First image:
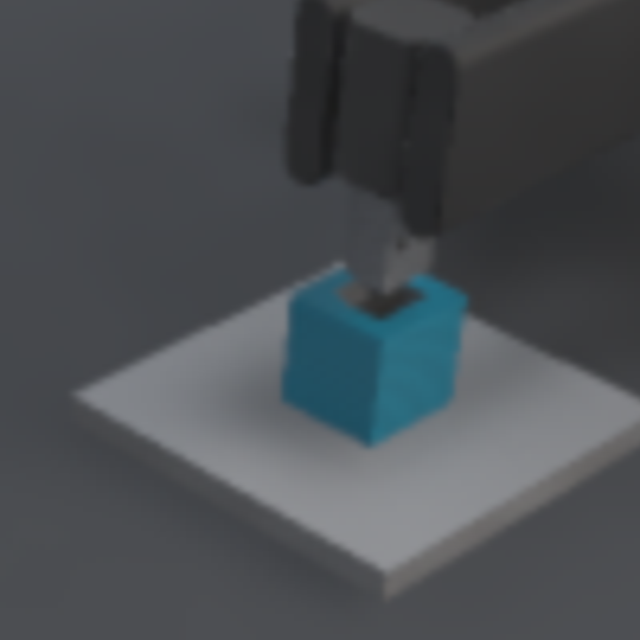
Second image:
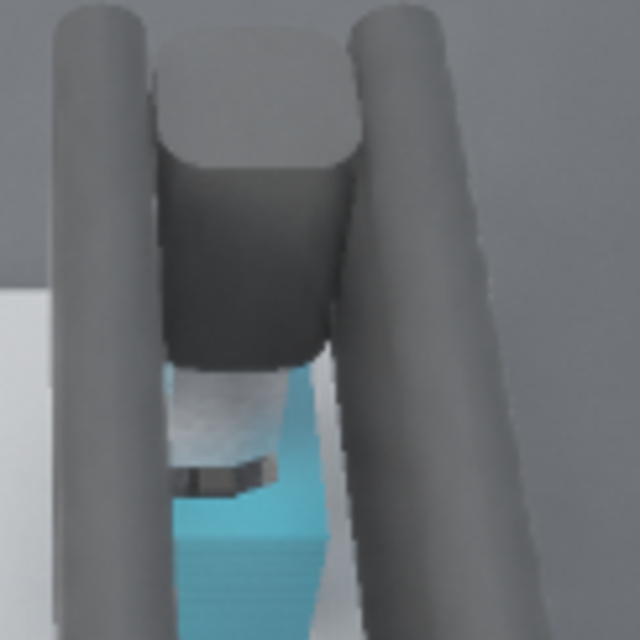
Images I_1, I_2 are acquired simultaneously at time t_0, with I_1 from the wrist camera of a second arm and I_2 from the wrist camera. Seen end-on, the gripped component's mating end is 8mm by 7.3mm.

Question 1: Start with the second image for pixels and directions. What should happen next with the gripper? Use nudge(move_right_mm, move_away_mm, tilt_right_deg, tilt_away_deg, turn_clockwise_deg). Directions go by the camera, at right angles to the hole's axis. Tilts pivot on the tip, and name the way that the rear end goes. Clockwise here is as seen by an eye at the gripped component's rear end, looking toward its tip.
nudge(0.0, 0.0, 0, 0, 0)
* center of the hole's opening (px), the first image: (378, 294)
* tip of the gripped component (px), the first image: (381, 272)
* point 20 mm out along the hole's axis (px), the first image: (398, 132)
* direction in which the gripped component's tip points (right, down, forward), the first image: [-0.01, 0.76, 0.65]
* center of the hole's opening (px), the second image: (215, 443)
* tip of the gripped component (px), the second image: (218, 417)
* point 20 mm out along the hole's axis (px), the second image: (238, 250)
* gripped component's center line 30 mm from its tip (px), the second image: (256, 99)
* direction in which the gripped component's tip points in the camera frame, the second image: [0.00, 0.64, 0.76]
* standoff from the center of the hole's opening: 2.9 mm
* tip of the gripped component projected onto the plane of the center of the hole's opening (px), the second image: (215, 443)
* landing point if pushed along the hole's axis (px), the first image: (378, 294)
